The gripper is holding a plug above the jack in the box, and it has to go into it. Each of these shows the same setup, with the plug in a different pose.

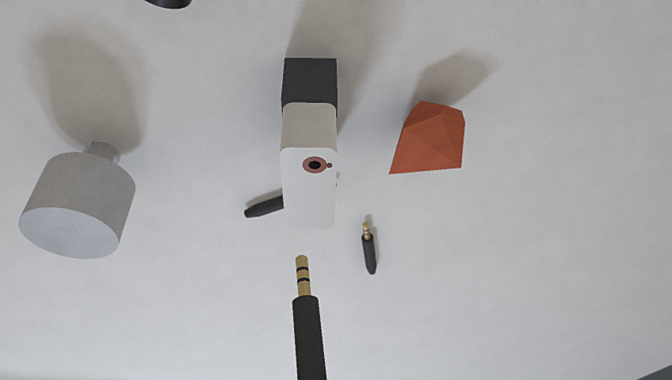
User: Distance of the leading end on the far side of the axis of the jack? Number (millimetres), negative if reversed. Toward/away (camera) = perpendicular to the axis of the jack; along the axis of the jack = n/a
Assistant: -0.9
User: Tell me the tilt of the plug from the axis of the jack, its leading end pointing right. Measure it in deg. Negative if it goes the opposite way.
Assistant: -6
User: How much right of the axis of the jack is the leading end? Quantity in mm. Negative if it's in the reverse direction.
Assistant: -3.5
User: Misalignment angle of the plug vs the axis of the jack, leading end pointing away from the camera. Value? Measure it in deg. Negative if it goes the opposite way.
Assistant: 1
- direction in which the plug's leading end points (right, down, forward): [-0.12, -0.76, 0.64]
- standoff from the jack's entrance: 36.8 mm

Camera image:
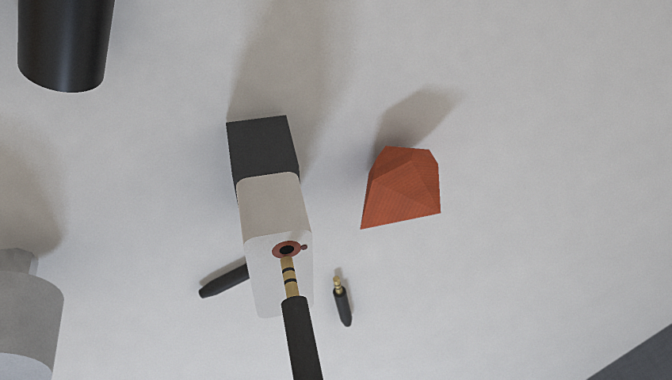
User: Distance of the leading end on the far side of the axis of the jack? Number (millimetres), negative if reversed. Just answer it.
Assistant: 2.6
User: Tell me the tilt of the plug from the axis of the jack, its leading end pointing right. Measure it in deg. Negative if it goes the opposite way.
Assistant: 0
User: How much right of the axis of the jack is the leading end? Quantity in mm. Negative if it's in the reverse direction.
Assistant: -0.6
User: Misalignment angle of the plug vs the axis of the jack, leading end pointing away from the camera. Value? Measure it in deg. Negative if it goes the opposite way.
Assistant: -2
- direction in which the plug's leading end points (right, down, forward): [-0.22, -0.76, 0.61]
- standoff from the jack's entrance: 0.9 mm
